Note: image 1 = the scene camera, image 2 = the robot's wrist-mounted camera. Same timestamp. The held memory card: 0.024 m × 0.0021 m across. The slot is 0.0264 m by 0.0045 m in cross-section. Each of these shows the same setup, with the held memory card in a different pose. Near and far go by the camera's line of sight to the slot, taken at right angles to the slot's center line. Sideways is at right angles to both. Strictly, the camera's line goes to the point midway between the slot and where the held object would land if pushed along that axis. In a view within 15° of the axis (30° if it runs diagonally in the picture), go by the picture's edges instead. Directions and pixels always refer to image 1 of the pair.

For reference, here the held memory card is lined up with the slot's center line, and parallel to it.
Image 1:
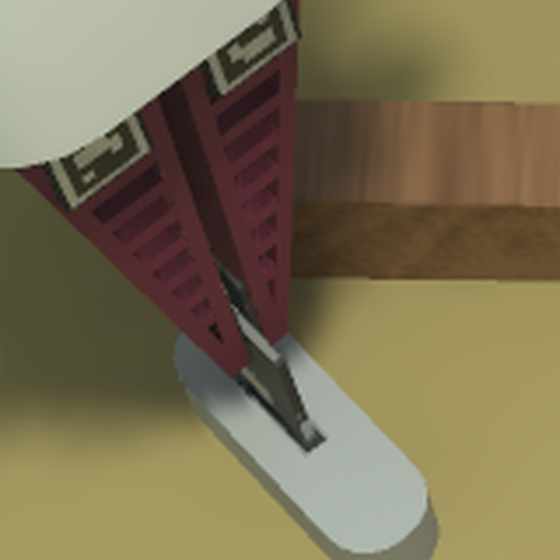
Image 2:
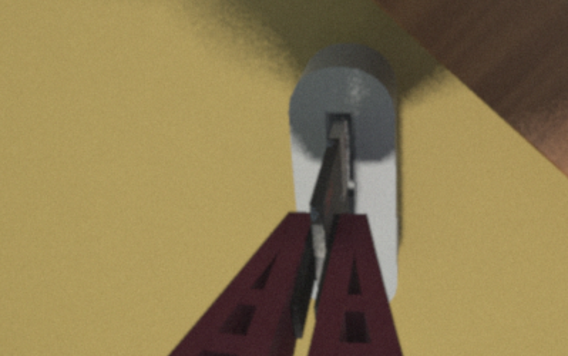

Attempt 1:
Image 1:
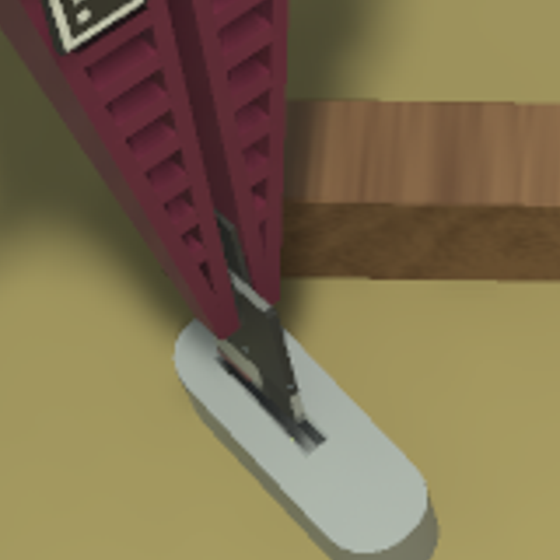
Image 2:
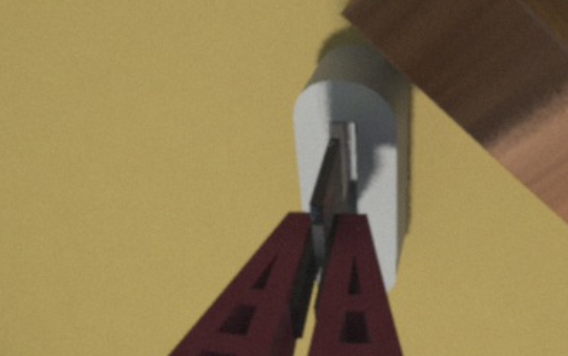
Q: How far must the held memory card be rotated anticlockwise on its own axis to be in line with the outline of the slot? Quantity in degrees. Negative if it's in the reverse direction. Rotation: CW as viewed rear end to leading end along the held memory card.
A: -2
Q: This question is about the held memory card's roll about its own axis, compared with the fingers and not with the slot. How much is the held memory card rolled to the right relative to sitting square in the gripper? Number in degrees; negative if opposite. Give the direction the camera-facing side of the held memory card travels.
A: 0
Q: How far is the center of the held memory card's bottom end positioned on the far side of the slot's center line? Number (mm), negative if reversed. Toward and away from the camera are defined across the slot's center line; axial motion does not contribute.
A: 2.2
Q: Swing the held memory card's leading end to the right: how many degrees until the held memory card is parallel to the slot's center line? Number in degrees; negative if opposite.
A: 4
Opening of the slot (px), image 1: (271, 398)

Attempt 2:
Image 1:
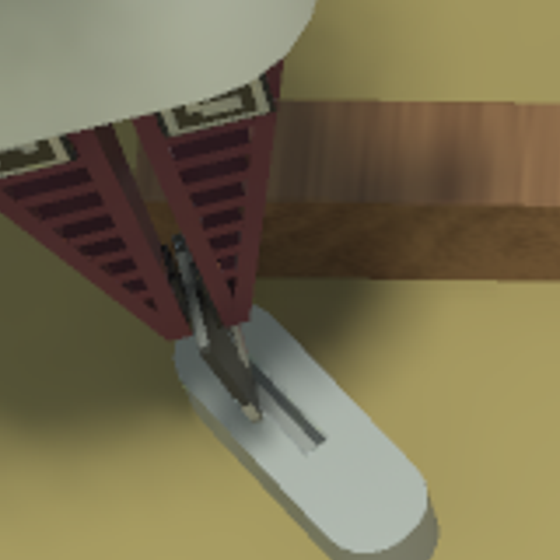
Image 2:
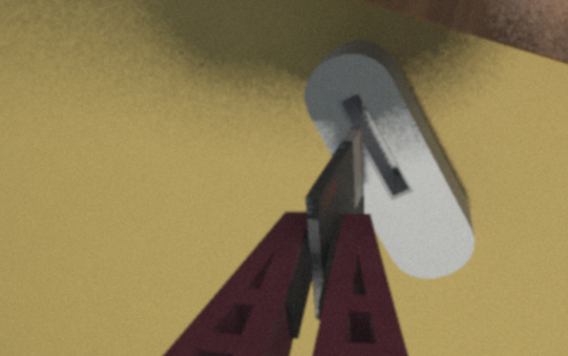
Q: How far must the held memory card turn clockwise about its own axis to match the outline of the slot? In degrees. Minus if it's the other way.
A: -26
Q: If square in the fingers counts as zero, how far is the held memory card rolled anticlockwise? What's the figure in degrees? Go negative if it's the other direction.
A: 0
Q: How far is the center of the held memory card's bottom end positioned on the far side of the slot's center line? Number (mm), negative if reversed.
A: -0.6
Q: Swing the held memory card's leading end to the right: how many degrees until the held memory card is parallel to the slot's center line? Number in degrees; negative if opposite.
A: -7
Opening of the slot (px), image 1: (271, 398)

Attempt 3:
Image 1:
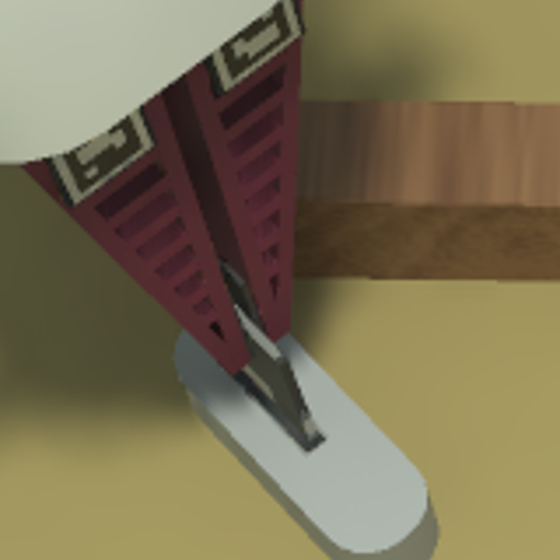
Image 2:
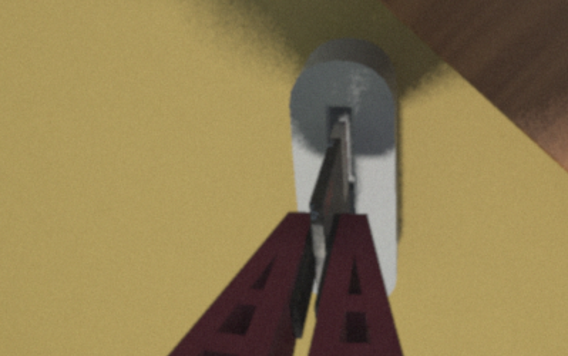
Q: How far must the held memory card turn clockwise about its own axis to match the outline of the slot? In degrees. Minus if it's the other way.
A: 0
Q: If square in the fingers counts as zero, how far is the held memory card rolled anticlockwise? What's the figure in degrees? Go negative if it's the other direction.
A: 0
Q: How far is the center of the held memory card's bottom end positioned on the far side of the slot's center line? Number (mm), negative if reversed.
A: -0.6
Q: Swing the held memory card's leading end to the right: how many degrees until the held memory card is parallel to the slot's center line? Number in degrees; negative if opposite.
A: 0
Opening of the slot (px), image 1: (271, 398)
